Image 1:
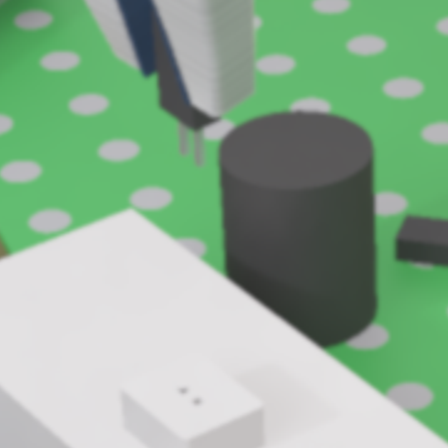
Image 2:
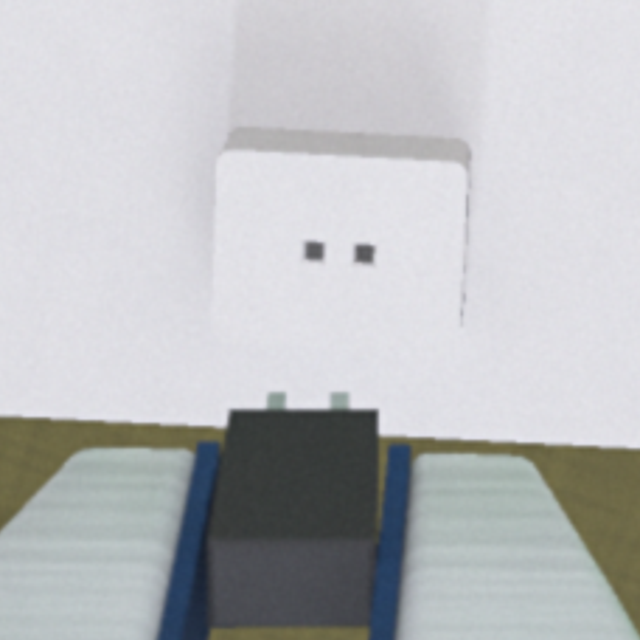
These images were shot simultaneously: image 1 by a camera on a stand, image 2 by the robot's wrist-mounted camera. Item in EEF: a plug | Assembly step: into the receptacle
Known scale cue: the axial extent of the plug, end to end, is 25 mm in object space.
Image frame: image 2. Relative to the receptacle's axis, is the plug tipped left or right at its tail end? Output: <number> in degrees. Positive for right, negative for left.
3
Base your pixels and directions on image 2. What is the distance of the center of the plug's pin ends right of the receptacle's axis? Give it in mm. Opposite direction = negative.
0.6
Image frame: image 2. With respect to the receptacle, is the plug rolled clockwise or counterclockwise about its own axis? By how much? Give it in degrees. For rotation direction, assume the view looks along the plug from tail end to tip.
Counterclockwise, 2°
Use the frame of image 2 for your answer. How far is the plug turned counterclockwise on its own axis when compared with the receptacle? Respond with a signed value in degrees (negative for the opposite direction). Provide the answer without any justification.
2
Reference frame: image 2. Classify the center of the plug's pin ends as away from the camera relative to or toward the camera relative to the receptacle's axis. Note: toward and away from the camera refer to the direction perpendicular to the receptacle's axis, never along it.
Toward
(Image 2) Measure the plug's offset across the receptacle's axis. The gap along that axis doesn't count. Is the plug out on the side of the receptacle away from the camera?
No
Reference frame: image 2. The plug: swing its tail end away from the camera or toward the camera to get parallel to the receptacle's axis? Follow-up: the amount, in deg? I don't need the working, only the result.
Toward, 1°
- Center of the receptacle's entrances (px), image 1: (190, 394)
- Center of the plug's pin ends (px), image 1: (192, 159)
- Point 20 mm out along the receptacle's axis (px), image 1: (182, 276)
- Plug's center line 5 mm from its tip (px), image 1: (190, 128)
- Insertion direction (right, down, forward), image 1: [0.05, 0.83, 0.56]
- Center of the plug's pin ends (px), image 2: (308, 400)
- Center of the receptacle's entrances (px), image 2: (338, 253)
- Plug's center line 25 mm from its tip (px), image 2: (292, 584)
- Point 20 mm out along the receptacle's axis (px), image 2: (315, 338)
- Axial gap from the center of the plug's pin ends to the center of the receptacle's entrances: 38.5 mm
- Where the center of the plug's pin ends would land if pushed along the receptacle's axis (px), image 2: (355, 223)
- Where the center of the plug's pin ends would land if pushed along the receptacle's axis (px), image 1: (208, 392)
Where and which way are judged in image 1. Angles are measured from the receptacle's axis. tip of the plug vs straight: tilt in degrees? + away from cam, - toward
+4°
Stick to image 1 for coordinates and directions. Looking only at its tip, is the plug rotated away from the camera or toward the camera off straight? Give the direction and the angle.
Away from the camera, 4°
